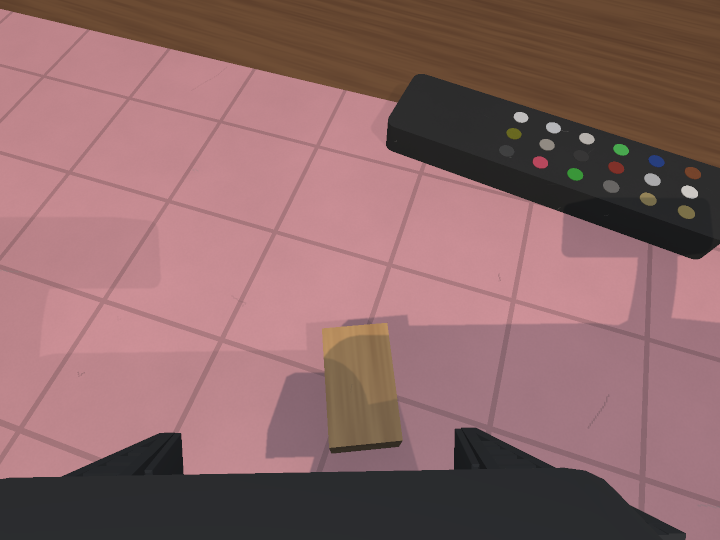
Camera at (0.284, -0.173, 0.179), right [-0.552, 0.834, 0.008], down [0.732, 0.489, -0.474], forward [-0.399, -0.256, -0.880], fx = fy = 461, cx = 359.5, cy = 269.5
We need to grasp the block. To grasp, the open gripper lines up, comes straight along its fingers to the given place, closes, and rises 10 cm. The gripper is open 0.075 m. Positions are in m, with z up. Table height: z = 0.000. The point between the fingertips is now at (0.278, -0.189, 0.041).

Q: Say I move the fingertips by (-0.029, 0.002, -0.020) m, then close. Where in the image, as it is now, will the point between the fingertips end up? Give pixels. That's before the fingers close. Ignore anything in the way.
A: (377, 393)

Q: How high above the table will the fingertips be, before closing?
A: 0.020 m

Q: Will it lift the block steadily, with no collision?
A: No.
